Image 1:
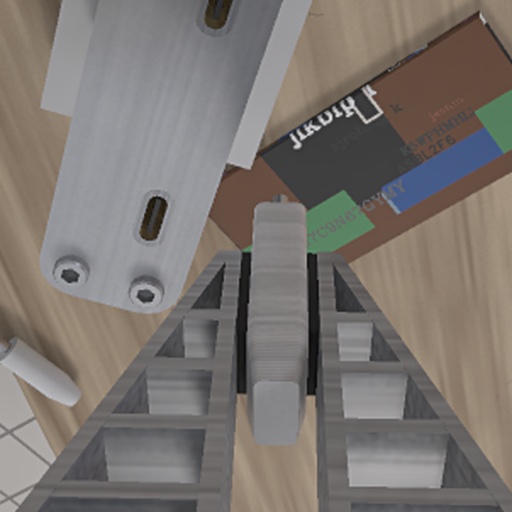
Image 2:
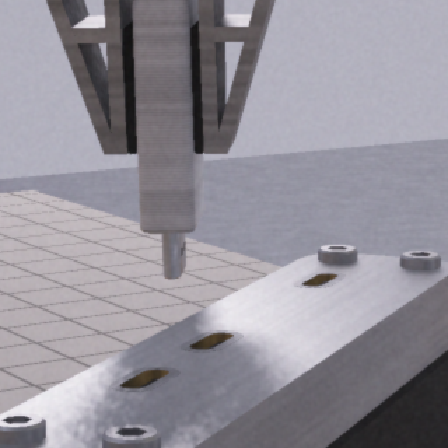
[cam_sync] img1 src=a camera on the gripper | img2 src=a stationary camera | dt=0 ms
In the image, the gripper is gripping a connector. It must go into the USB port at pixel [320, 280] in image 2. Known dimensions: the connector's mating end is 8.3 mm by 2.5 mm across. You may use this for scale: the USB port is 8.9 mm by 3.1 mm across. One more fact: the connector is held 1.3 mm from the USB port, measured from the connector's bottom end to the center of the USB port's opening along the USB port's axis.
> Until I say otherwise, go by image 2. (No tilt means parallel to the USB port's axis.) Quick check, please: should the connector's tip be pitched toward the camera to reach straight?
Yes
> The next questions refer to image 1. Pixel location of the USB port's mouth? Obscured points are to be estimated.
[153, 218]
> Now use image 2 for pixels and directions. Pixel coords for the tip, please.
[174, 272]
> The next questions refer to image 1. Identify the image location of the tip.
[280, 216]
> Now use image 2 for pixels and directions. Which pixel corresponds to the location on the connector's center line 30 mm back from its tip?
[167, 55]
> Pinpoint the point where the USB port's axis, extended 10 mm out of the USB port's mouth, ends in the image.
[320, 209]
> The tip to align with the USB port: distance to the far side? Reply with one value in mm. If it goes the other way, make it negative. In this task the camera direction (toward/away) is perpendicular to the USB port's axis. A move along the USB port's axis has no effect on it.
0.4
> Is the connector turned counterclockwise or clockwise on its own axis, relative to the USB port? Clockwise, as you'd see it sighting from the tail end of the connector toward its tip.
Counterclockwise
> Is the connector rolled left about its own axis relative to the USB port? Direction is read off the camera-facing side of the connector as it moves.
No
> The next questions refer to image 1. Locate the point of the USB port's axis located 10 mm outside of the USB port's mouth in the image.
[144, 257]
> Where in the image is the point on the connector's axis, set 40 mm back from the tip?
[276, 395]
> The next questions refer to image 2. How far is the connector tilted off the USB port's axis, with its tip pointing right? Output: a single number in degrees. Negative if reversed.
1
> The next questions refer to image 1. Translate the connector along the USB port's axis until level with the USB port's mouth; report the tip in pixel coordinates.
[280, 211]
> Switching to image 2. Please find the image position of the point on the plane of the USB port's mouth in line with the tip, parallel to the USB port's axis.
[175, 281]
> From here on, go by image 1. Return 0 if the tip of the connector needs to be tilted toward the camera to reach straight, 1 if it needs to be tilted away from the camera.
0
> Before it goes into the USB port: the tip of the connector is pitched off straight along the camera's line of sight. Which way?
Away from the lens
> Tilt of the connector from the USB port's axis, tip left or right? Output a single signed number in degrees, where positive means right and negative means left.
-1
